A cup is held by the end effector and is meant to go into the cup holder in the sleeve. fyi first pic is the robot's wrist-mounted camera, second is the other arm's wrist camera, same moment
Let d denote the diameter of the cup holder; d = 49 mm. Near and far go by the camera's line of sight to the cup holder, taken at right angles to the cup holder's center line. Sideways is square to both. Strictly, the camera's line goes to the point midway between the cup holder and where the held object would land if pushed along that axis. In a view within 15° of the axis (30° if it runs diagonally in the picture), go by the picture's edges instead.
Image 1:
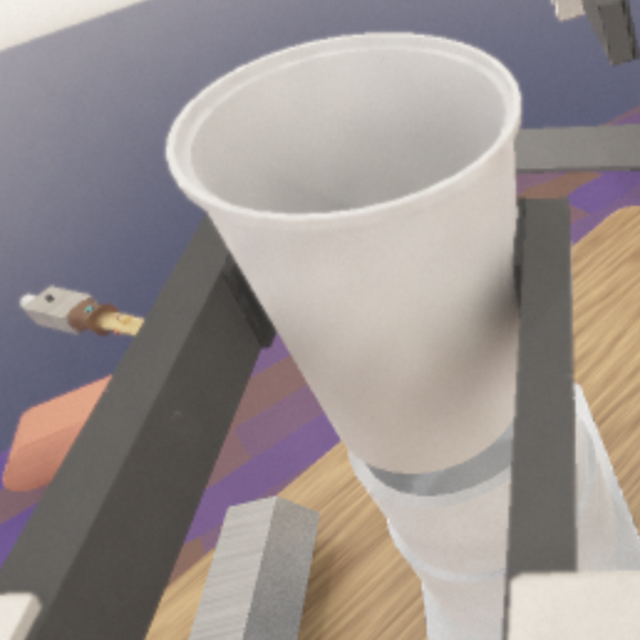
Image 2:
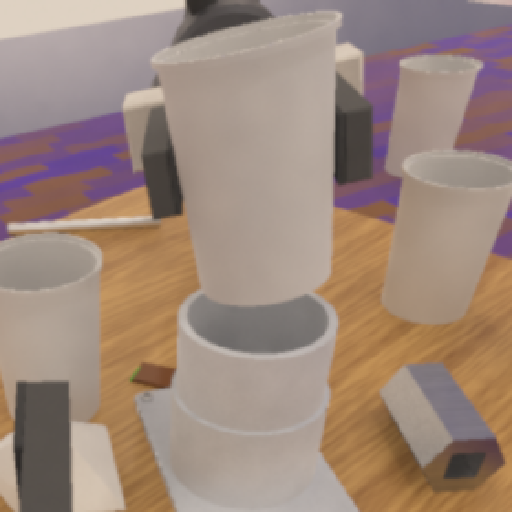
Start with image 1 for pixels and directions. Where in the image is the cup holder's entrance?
(456, 405)
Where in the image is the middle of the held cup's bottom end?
(429, 387)
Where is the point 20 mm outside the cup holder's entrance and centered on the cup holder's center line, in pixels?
(429, 351)
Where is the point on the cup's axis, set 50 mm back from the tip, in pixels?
(383, 223)
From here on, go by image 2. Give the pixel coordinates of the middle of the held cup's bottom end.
(264, 276)
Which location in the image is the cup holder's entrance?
(256, 315)
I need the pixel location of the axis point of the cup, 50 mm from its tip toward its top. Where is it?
(250, 124)
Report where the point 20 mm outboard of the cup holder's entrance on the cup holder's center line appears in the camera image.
(262, 263)
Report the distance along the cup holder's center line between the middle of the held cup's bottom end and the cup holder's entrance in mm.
13 mm
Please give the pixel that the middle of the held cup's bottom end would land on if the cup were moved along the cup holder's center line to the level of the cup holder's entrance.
(260, 309)
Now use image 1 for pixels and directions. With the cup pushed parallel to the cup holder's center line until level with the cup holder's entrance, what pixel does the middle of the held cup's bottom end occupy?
(447, 420)
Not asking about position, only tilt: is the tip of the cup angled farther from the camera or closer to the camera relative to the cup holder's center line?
Farther
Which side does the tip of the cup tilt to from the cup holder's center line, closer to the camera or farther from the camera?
Farther
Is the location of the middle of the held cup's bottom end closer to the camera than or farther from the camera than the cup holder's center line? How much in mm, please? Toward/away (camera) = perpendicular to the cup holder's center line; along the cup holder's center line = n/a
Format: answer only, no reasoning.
Closer, 3 mm
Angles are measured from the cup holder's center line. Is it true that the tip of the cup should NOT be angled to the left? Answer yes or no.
yes
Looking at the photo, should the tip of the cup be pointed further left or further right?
It should be pointed further right.
